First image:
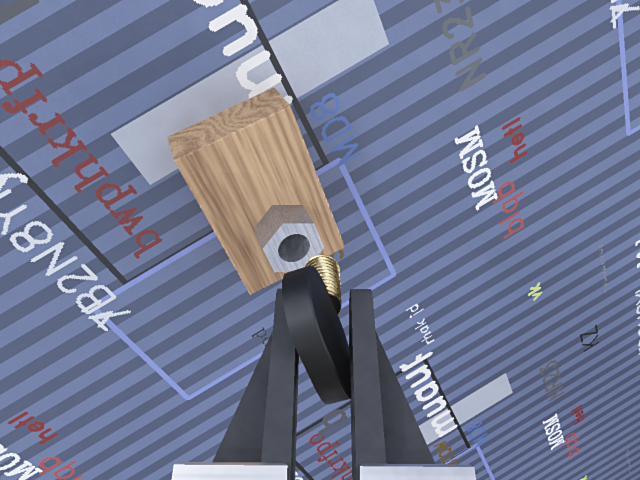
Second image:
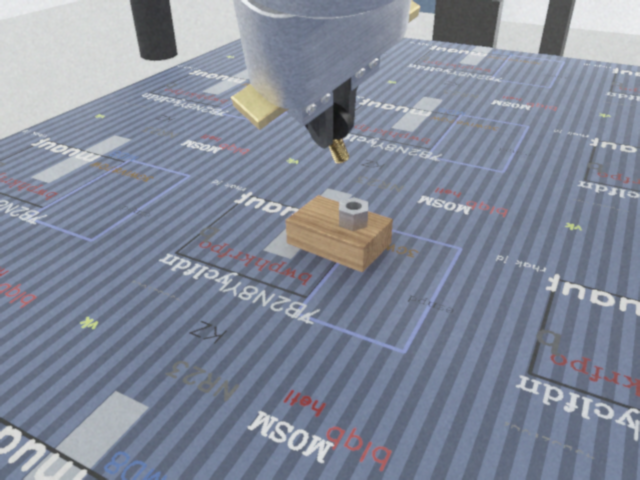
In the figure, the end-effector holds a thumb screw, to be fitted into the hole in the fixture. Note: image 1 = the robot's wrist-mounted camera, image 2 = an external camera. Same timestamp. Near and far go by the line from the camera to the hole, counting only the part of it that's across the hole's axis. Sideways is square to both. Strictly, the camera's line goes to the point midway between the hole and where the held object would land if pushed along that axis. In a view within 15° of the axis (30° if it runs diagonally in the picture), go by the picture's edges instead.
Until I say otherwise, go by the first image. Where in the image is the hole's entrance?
(294, 248)
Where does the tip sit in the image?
(321, 269)
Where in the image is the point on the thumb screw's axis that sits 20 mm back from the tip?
(321, 324)
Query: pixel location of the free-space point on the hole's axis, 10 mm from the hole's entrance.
(305, 269)
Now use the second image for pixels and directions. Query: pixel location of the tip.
(342, 158)
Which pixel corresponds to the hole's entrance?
(353, 205)
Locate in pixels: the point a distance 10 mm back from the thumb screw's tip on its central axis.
(335, 142)
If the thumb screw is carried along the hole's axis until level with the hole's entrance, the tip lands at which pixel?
(341, 198)
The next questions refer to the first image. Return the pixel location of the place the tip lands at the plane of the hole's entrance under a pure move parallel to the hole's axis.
(291, 217)
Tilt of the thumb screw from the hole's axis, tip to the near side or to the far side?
far side
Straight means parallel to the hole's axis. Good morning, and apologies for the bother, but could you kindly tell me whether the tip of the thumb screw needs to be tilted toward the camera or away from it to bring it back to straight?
Toward
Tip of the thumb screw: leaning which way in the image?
Right
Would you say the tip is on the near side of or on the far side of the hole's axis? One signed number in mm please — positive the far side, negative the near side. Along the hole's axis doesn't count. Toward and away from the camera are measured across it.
-8.7
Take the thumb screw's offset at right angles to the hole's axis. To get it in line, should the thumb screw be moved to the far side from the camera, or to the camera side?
To the far side from the camera, 8.7 mm.
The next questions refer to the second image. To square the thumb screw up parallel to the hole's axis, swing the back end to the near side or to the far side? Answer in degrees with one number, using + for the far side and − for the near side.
9
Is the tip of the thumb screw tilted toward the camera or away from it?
away
